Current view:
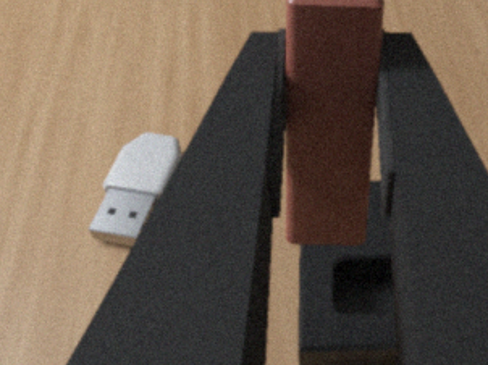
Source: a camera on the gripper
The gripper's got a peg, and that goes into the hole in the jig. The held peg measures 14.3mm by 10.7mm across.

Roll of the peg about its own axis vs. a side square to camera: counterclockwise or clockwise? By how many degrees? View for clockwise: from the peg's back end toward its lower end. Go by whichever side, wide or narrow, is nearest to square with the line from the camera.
counterclockwise, 1.4°
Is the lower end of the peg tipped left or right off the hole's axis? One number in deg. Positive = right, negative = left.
-1.2
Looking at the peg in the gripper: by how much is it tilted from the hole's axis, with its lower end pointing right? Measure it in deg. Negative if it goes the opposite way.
-1.2
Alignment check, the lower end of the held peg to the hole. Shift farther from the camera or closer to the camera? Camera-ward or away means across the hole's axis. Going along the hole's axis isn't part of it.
farther
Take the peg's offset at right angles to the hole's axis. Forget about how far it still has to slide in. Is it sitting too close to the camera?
Yes
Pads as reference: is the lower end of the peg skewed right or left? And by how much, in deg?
left, 2.0°
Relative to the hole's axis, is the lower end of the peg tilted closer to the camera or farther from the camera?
closer
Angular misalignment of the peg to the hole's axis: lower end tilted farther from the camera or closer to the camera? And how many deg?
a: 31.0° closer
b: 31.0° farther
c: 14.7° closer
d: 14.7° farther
c
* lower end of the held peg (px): (325, 227)
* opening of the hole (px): (373, 283)
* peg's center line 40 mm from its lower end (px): (333, 33)
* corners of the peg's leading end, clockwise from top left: (292, 210), (359, 211), (360, 245), (290, 244)
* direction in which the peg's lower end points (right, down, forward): [-0.05, 0.86, 0.51]
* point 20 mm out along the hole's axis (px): (377, 232)
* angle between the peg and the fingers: 104.2°
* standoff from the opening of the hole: 26.2 mm
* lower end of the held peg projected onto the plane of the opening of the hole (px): (326, 296)
